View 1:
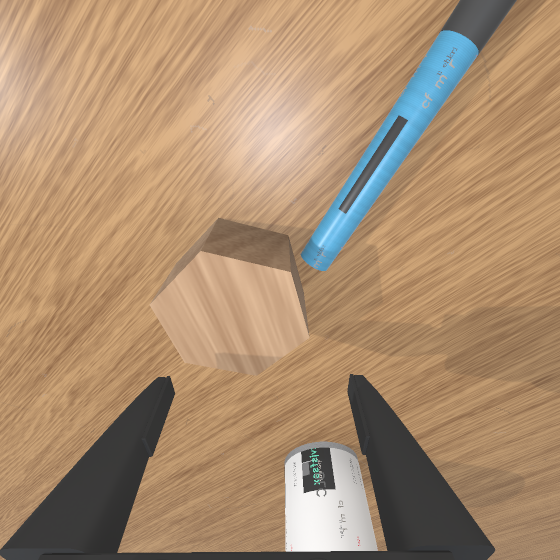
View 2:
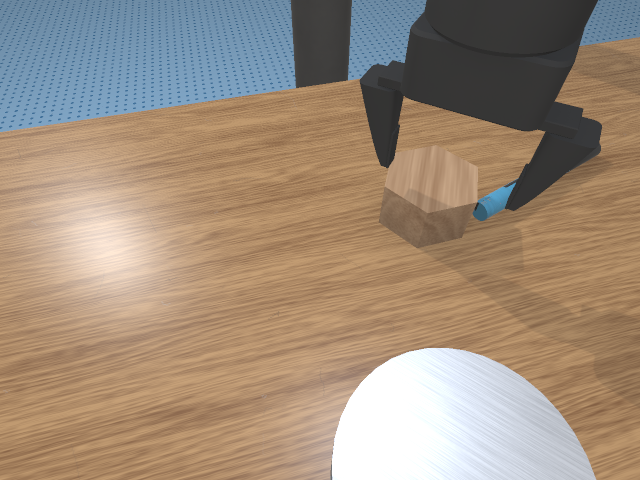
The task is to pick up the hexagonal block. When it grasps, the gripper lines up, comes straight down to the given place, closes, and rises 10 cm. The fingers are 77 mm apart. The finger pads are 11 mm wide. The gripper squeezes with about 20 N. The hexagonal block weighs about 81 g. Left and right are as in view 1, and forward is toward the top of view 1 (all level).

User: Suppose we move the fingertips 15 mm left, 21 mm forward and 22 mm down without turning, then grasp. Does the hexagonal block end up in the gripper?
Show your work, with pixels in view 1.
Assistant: Open fingertips: (147, 315) and (312, 313)
Their height above the table: 34 mm
Way in: clear.
The fingers overlap it by 4 mm from their tips.
Width at the pads: 67 mm
Once gripped, the pads press on it about 15° from head-on.
Weight: about 81 g
Center of mass: (237, 297), 1 mm horizontally from the middle of where it's gripped
The pads can hold that.
Answer: Yes.
